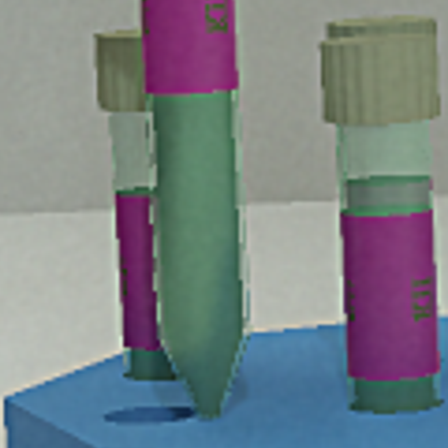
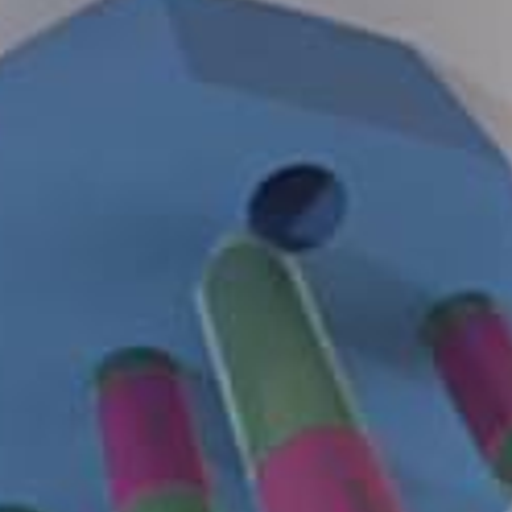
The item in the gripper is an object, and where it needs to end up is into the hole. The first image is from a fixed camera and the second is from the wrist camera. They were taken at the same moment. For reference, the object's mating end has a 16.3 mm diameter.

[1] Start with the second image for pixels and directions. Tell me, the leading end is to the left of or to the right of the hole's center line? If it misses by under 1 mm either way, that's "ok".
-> Left
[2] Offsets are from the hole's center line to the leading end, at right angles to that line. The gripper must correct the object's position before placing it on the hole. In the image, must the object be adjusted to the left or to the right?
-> To the right
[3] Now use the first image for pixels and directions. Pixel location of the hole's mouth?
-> (151, 414)
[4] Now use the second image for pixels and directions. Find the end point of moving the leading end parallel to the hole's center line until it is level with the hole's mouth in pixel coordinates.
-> (230, 237)
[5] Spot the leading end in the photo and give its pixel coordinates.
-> (230, 238)
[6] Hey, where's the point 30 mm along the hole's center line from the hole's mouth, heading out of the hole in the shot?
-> (345, 311)
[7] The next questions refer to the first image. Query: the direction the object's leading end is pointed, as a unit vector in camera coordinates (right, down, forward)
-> [0.05, 0.99, 0.14]
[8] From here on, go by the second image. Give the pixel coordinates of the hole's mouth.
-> (297, 209)
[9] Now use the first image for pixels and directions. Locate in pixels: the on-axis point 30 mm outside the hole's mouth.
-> (141, 247)
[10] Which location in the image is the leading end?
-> (209, 417)
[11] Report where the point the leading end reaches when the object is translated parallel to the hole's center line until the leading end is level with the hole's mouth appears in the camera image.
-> (209, 418)
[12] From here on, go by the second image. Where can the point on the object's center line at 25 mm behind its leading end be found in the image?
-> (261, 324)
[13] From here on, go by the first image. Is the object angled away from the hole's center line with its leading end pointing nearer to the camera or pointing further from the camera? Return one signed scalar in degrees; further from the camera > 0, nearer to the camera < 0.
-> 0
